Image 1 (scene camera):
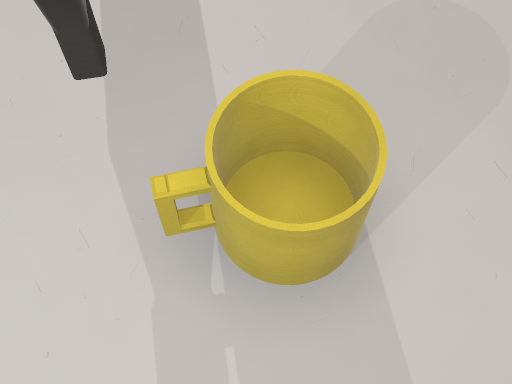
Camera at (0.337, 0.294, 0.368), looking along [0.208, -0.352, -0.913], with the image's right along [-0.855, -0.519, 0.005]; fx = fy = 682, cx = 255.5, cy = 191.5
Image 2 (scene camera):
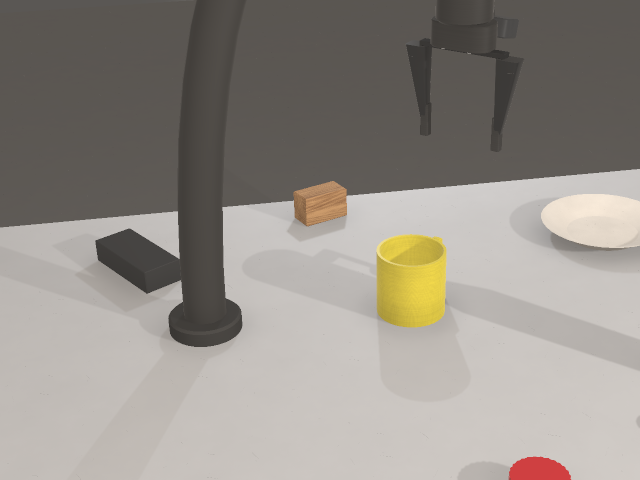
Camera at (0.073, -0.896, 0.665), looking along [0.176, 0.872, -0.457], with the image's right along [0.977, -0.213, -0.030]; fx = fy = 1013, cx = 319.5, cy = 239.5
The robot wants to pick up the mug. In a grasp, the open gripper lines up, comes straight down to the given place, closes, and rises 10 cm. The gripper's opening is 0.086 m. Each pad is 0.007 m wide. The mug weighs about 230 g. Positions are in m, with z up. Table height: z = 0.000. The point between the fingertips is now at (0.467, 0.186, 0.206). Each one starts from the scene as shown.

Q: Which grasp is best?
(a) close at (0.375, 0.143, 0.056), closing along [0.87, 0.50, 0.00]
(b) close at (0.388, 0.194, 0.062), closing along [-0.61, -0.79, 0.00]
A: (a)

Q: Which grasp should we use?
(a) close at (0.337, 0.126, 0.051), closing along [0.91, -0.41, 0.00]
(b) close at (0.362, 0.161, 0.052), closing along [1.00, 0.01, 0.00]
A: (b)

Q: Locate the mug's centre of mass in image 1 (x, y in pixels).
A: (279, 191)
